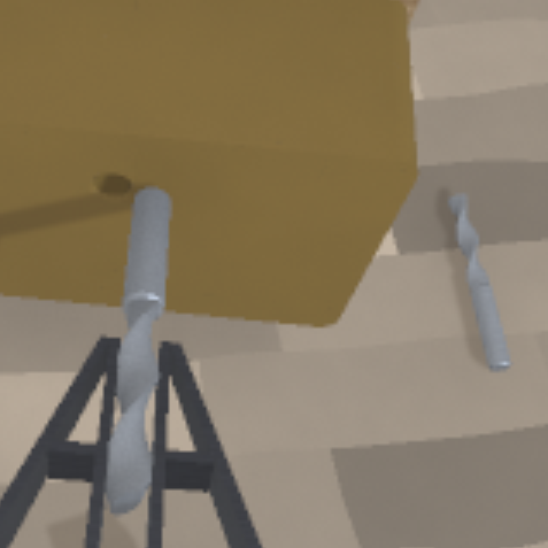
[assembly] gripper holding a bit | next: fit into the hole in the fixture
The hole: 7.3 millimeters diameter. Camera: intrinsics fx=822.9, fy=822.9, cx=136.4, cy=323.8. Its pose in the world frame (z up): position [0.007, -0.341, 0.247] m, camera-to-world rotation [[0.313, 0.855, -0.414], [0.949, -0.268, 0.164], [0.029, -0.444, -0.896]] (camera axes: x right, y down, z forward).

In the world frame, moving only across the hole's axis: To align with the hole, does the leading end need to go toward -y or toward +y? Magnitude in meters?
-y, 0.0073 m
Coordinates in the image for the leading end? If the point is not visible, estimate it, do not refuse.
[152, 200]
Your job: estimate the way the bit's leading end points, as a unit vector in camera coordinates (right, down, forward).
[0.06, -0.71, 0.71]
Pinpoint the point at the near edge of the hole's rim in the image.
[113, 176]
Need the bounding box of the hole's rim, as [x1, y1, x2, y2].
[93, 176, 130, 198]
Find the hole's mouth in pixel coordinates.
[112, 187]
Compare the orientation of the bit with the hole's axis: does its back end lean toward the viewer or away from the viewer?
toward
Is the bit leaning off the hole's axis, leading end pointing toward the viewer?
no
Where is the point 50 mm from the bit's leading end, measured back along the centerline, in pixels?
[135, 402]
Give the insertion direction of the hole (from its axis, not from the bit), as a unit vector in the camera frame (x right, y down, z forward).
[0.10, -0.89, 0.44]
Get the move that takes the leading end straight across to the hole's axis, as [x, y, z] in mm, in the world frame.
[-3.2, -7.3, -0.1]
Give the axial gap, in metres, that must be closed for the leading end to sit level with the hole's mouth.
0.0021 m
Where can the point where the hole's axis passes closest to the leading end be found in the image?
[110, 196]
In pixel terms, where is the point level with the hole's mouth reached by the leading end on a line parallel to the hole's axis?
[153, 191]
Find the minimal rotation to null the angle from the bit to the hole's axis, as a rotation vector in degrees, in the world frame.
[7, 17, -1]
